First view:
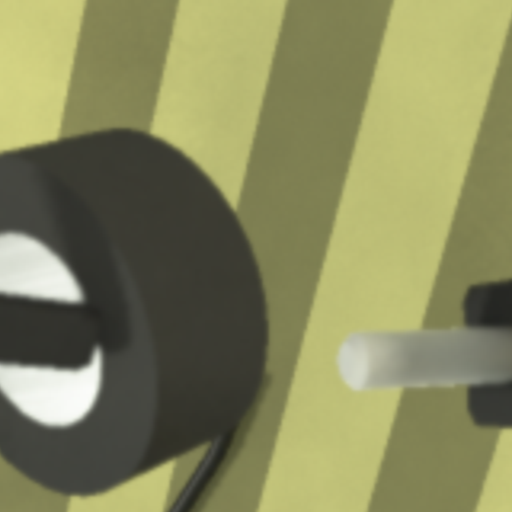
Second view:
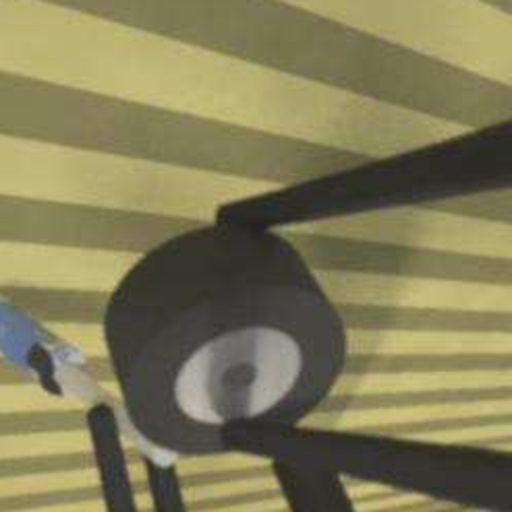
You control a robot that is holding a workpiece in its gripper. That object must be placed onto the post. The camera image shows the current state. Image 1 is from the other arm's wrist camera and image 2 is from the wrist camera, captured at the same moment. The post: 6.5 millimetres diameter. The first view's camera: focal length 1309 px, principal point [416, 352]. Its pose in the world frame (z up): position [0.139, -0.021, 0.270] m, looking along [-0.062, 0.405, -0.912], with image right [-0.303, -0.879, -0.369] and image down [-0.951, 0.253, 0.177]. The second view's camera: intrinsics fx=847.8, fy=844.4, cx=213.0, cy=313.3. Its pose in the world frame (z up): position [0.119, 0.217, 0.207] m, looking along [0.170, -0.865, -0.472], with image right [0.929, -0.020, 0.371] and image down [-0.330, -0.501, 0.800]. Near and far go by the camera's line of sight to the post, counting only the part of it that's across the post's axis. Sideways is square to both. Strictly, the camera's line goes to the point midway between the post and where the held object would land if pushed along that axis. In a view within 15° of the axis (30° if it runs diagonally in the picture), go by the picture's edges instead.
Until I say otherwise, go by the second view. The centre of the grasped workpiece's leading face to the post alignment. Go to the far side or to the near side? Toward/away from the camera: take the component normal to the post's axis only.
far side
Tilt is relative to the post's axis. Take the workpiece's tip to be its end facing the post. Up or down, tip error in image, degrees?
Up 27°
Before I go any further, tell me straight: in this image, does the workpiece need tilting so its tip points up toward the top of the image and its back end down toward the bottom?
No
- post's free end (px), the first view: [346, 361]
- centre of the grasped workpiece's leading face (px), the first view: [151, 289]
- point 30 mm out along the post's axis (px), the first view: [73, 374]
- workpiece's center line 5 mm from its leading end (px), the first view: [121, 299]
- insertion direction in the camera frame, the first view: [0.88, -0.04, 0.47]
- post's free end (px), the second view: [169, 454]
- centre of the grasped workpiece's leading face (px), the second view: [208, 310]
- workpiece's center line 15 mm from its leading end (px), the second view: [232, 362]
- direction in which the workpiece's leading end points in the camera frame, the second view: [-0.30, -0.64, 0.71]
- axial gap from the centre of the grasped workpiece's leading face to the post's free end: 12 mm
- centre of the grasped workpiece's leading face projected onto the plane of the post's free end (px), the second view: [179, 297]
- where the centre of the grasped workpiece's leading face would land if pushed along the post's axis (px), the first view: [236, 288]
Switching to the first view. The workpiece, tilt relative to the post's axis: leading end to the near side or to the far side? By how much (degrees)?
far side, 24°
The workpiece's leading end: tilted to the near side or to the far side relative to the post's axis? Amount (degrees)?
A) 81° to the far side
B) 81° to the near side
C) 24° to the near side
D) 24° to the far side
D
